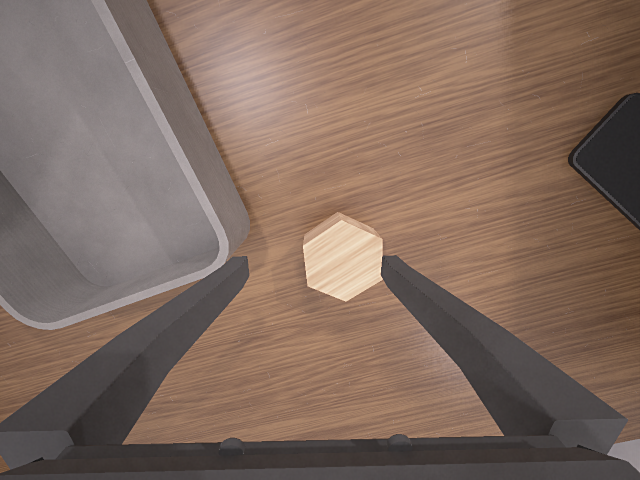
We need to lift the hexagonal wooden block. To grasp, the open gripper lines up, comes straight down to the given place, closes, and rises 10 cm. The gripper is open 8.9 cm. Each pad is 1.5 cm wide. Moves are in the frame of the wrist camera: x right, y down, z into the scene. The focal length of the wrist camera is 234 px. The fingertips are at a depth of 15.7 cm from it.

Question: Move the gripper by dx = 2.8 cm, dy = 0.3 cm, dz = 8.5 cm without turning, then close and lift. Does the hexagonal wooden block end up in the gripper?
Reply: Yes
